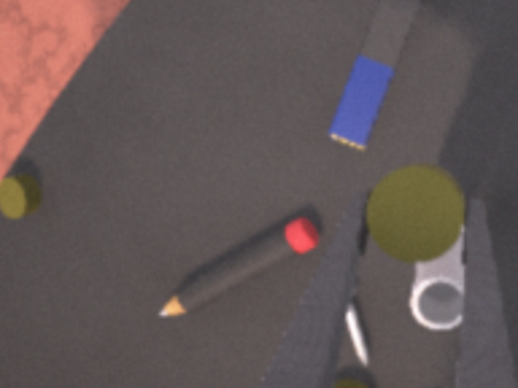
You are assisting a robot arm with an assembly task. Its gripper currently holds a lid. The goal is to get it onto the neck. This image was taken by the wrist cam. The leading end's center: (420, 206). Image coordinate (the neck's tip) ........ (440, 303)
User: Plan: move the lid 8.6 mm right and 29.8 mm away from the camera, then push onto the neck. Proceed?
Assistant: No. Tilt the lid's back end 2° right and 5° away from the camera, pivoting on its leading end. Then make that move, and guide it straight on.
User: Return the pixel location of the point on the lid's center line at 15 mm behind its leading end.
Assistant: (415, 215)
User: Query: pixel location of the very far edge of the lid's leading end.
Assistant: (415, 249)
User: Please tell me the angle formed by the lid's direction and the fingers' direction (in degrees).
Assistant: 39°
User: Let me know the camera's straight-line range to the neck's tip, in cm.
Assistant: 17.1 cm
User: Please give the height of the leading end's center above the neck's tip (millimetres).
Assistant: 9.3 mm
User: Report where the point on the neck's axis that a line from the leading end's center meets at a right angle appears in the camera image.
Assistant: (439, 317)
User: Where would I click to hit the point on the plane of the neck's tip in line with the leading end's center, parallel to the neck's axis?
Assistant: (422, 198)
